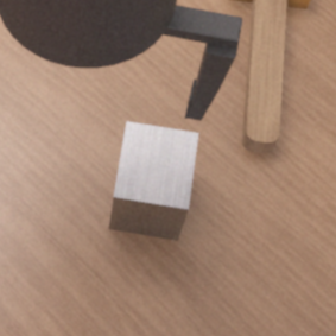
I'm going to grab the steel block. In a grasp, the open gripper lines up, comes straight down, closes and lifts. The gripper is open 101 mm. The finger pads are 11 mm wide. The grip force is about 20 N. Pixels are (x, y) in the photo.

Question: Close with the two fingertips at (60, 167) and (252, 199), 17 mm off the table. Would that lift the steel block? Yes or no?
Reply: Yes
